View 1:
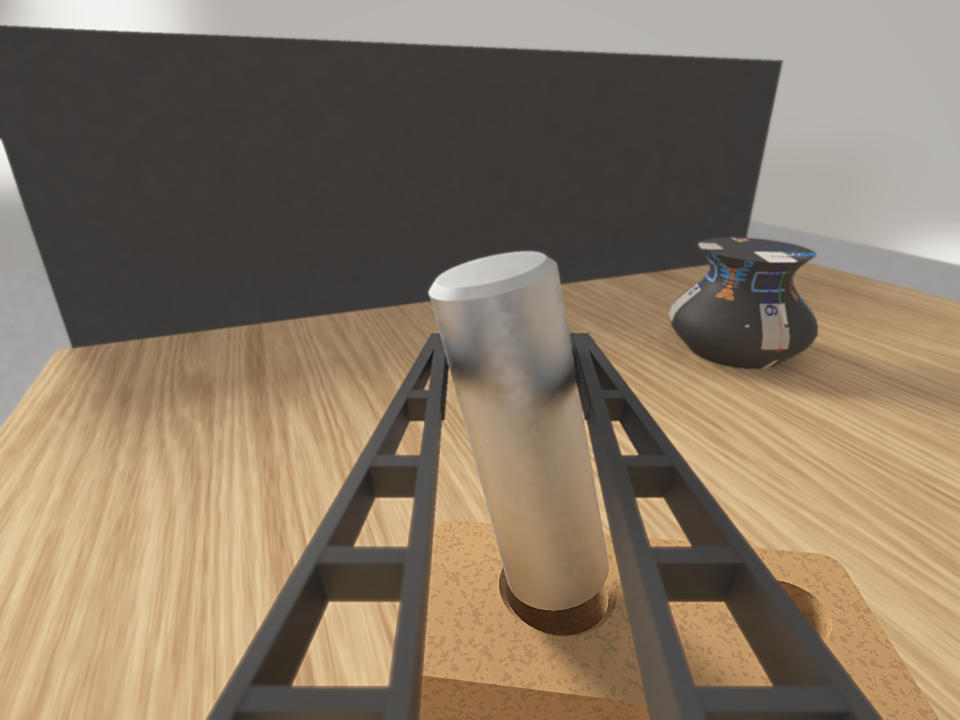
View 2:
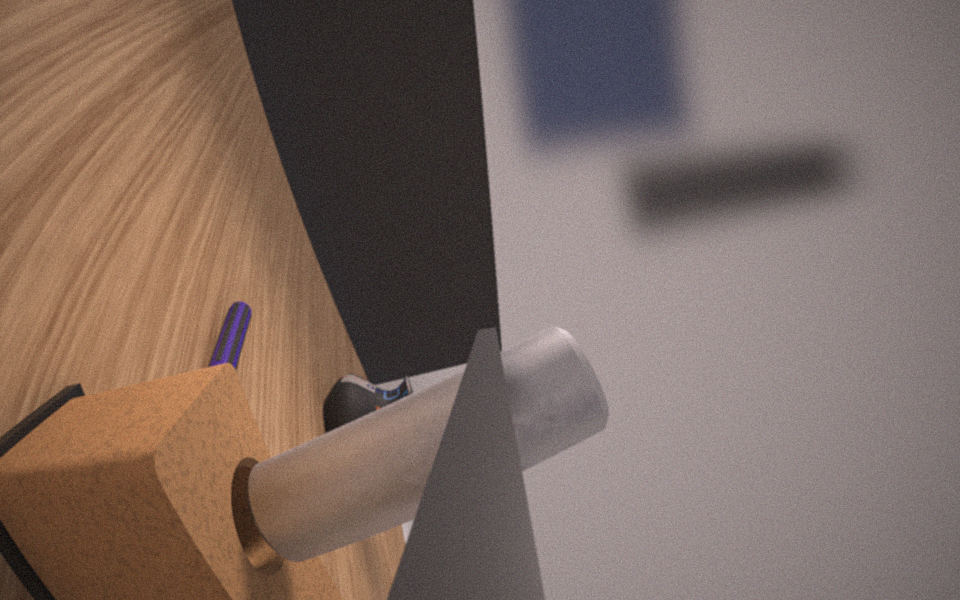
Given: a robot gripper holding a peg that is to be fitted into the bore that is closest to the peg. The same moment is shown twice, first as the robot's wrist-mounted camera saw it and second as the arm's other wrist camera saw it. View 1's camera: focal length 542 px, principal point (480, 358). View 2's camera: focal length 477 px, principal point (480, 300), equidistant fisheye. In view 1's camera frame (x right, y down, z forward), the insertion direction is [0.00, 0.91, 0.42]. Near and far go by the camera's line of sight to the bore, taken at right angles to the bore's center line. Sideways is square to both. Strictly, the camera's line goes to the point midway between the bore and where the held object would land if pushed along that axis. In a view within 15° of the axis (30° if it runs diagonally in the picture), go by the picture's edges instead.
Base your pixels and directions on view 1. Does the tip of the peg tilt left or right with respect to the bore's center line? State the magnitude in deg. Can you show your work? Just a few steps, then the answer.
Tip at (557, 573)
50 mm back along its center line: (522, 413)
If it were straight, that would be at (570, 412)
The difference has a component of 48.0 px left
At about 4.32 px/mm, that's 48.0 / 4.32 = 11.1 mm
Its tail end leans asin(11.1 / 50) = 13° that way, so its tip points right
Answer: Right, 13°

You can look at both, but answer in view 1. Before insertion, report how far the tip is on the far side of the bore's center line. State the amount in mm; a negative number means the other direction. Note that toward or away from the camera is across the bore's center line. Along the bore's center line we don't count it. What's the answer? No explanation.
0.0

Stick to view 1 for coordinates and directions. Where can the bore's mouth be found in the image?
(557, 585)

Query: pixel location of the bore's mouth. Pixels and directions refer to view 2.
(260, 516)

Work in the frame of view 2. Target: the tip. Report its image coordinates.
(276, 514)

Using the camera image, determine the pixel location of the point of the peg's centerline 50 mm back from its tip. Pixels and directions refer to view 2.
(449, 440)

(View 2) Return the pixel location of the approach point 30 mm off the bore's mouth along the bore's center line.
(368, 498)

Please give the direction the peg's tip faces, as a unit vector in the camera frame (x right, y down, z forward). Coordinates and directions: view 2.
[-0.90, 0.43, -0.05]

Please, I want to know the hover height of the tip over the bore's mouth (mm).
4.5 mm

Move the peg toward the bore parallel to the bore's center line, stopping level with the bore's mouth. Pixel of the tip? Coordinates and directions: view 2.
(260, 516)

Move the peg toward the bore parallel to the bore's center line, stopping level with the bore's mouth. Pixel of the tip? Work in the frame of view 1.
(556, 585)

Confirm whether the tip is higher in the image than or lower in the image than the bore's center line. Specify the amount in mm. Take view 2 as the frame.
0.0 mm

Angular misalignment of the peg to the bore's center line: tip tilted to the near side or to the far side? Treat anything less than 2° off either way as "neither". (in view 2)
Far side
